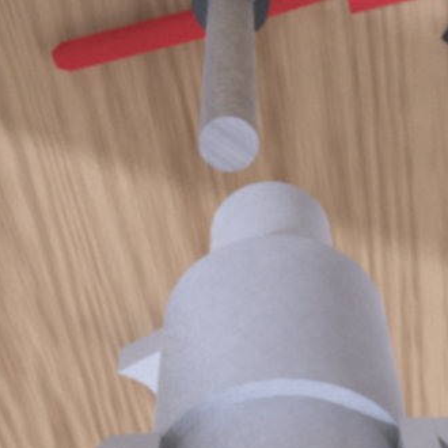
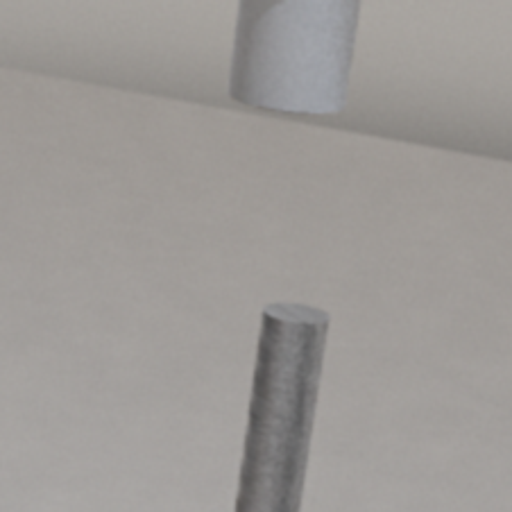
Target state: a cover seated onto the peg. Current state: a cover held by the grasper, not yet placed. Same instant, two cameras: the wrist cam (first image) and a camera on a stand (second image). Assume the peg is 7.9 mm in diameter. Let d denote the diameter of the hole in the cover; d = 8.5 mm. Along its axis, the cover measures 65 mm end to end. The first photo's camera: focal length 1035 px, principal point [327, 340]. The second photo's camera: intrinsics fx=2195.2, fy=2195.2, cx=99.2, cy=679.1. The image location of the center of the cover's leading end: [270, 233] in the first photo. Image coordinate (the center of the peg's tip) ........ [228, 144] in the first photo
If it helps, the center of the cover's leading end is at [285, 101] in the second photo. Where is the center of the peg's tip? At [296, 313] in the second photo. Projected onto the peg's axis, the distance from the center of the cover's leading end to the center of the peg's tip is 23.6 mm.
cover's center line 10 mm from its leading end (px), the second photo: [298, 10]
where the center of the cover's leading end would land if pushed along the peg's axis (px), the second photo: [257, 303]
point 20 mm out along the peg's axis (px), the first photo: [227, 218]
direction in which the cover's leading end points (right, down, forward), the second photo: [-0.10, 0.89, 0.44]
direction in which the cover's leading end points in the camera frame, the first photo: [-0.07, -0.59, 0.81]
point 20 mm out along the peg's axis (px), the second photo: [321, 141]
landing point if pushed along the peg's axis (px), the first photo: [265, 144]
